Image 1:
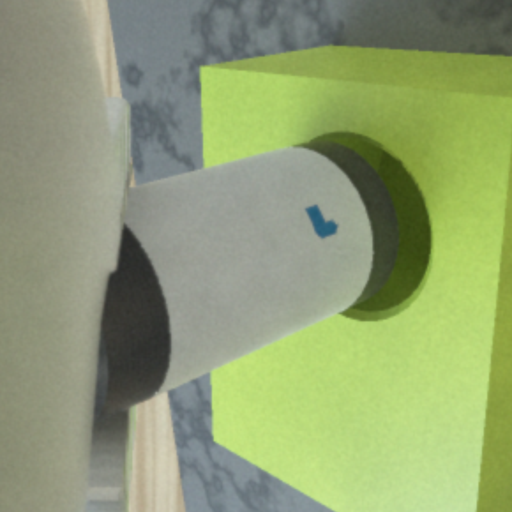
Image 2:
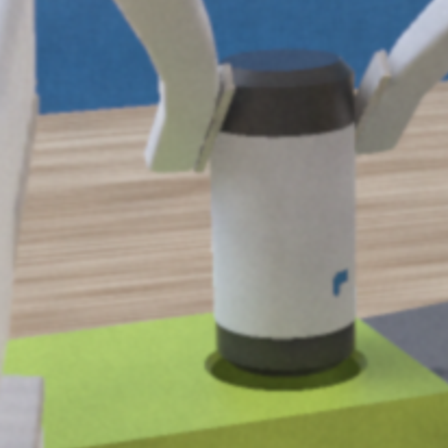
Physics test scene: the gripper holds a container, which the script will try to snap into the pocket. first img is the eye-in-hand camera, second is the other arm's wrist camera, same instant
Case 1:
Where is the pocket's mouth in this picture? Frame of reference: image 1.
(348, 228)

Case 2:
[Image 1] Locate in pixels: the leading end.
(337, 220)

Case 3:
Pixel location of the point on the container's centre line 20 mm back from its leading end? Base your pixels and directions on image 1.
(225, 260)

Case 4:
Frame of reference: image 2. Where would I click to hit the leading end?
(286, 357)

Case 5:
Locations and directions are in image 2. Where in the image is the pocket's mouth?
(285, 362)

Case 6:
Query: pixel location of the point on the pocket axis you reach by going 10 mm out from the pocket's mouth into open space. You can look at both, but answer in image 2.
(284, 300)

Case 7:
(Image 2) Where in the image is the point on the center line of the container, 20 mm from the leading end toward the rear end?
(283, 233)

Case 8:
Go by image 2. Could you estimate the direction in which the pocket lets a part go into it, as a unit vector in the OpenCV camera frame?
[0.04, 0.96, 0.27]

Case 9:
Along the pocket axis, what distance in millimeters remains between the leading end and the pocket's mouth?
0.1 mm

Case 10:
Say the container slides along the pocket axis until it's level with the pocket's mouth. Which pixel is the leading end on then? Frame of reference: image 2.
(286, 358)

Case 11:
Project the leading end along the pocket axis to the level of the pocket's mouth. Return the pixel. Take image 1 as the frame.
(338, 220)

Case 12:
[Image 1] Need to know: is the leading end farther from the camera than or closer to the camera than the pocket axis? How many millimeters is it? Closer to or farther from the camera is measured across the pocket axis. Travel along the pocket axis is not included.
1.1 mm farther

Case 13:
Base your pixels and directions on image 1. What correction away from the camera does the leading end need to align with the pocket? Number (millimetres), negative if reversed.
-1.1
